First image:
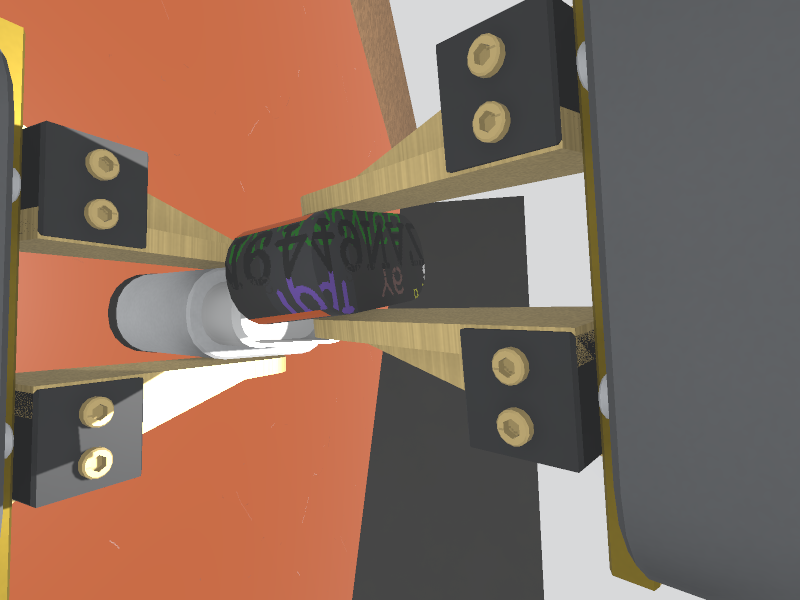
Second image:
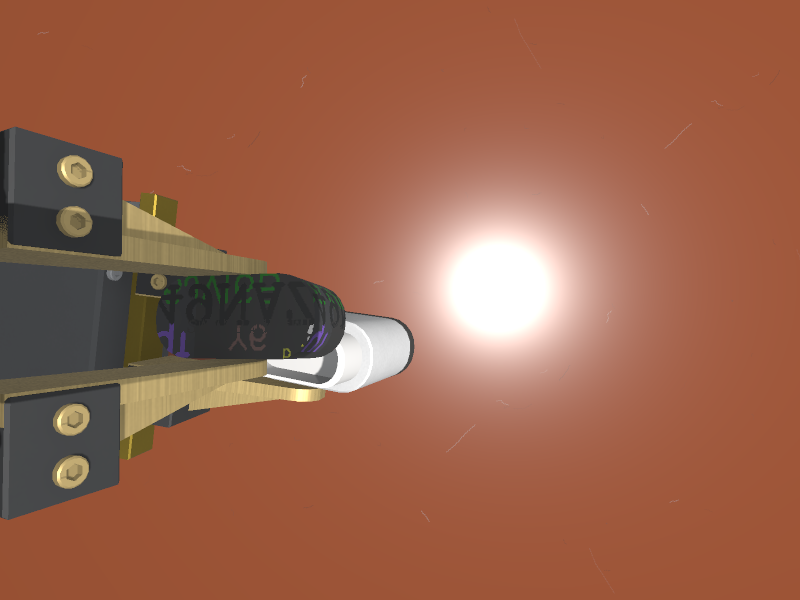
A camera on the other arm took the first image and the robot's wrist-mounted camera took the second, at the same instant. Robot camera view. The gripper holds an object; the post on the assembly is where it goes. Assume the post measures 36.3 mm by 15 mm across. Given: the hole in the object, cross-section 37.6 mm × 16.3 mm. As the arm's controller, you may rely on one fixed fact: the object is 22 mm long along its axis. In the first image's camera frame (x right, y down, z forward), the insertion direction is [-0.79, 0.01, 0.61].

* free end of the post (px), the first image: (298,313)
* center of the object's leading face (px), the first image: (297,274)
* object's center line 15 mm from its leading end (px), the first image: (349,264)
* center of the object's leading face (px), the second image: (275,321)
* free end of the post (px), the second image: (287,354)
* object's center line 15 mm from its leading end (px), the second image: (248,318)
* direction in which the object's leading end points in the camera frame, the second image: [0.21, 0.10, 0.97]
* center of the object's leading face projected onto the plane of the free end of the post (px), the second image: (281,321)
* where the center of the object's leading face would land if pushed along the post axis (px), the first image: (289,274)
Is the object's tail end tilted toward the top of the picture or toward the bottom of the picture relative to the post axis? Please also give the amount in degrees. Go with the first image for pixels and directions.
6° up
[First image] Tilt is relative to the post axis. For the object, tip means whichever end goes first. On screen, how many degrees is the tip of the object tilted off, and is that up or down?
6°, down
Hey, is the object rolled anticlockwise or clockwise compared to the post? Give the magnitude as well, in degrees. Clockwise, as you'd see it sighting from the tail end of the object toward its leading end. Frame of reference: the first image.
8° anticlockwise
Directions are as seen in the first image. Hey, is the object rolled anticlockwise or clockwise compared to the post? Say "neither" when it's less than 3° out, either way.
anticlockwise
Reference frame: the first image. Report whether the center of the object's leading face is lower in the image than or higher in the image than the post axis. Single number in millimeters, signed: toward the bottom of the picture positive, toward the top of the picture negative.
-9.2
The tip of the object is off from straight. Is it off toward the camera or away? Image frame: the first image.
toward
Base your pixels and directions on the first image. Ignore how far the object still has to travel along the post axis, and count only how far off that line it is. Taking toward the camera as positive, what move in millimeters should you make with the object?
-2.5 mm
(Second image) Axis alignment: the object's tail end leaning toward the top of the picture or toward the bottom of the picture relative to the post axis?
up
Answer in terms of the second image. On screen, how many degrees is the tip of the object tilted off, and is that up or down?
4°, down
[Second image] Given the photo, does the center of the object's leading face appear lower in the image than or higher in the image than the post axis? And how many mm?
9.5 mm higher
